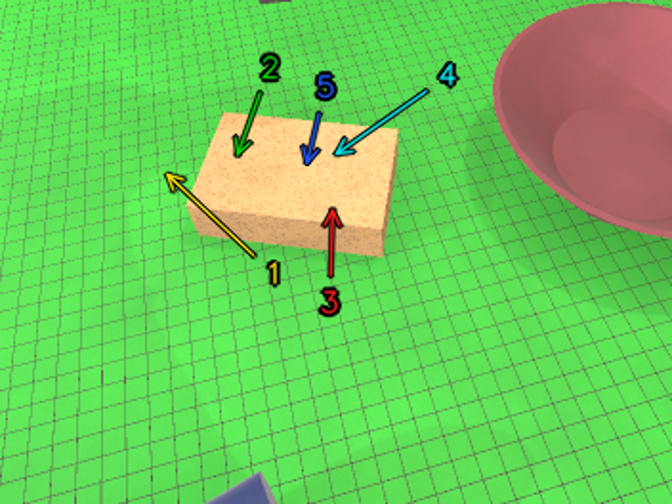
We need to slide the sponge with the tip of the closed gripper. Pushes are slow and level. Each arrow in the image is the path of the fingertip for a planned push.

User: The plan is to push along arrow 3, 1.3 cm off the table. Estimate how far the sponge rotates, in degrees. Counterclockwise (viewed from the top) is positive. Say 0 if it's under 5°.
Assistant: 19
